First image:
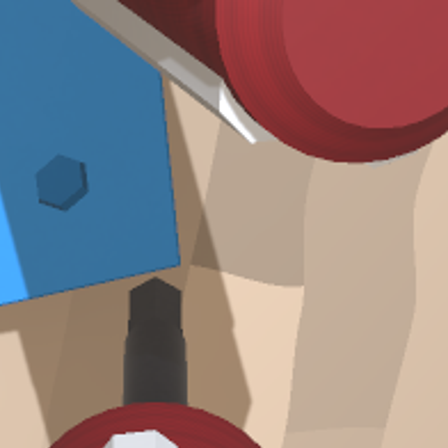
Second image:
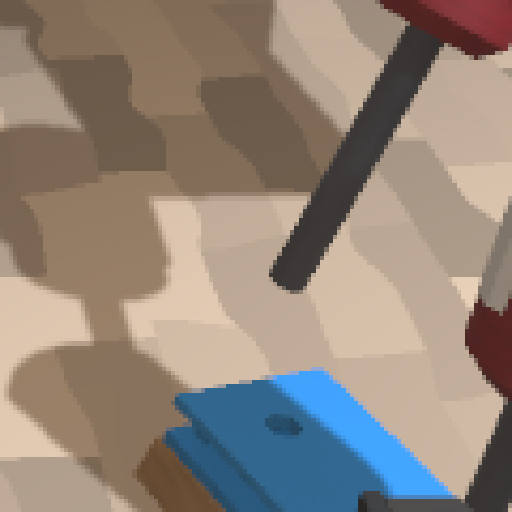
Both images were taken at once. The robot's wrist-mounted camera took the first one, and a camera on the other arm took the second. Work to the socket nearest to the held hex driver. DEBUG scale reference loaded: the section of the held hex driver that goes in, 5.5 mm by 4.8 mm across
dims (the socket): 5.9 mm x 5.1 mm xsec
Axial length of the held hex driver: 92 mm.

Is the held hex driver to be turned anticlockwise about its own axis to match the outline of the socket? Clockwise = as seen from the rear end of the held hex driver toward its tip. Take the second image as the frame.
Yes
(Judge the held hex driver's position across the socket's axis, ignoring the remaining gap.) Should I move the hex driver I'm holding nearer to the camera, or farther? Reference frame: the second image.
I should move it nearer.
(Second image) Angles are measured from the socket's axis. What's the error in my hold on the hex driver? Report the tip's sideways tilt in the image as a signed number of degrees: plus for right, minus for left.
-13°
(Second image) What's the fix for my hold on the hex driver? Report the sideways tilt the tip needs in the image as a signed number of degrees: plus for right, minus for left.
13°
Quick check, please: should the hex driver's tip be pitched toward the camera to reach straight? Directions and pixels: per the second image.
No
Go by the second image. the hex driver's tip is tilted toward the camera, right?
yes
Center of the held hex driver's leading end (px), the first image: [155, 303]
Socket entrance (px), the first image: [62, 183]
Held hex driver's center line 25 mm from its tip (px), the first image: [155, 422]
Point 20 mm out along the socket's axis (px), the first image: [125, 247]
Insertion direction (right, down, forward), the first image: [-0.32, -0.47, 0.83]
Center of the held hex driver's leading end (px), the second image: [284, 285]
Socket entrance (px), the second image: [283, 425]
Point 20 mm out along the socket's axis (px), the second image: [322, 307]
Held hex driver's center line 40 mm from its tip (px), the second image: [428, 28]
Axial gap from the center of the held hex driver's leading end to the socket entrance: 20.1 mm
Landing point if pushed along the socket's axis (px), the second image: [248, 404]
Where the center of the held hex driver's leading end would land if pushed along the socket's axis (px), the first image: [90, 235]
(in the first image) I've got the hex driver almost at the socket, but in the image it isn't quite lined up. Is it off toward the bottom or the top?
bottom
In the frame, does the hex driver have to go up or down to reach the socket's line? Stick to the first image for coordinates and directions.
It has to go up in the frame.
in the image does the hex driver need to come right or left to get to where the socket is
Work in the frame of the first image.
left
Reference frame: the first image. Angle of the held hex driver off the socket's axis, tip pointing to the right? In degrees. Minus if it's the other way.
19
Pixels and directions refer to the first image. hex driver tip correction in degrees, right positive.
-19
